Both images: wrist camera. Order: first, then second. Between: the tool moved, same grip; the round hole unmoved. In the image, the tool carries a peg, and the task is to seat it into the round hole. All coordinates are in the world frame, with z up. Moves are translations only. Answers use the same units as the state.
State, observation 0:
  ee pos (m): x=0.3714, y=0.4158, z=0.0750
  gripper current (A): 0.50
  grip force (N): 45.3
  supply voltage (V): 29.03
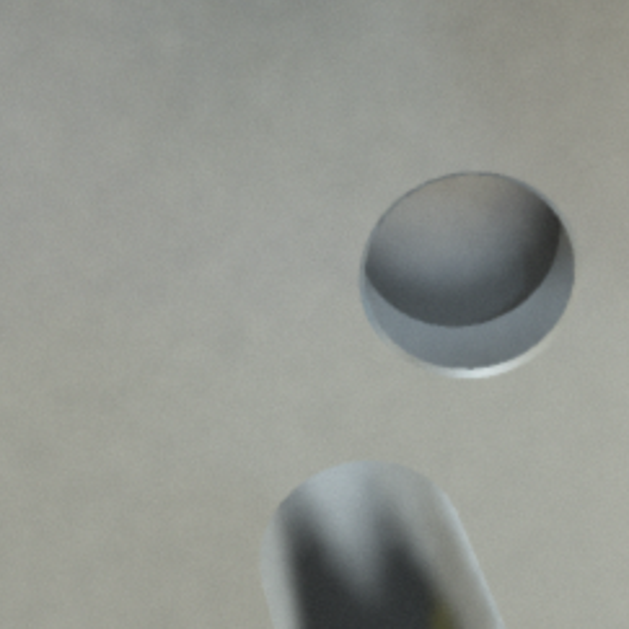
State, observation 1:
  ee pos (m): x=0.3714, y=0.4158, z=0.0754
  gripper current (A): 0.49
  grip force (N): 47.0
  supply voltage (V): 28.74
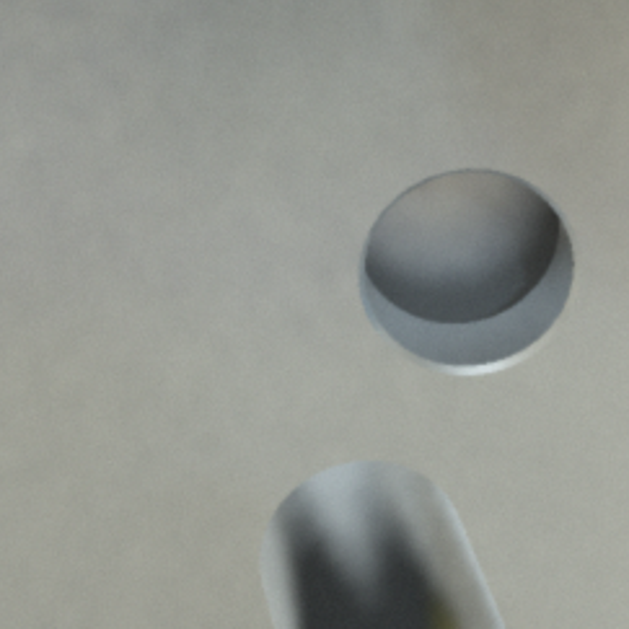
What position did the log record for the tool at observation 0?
x=0.3714, y=0.4158, z=0.0750
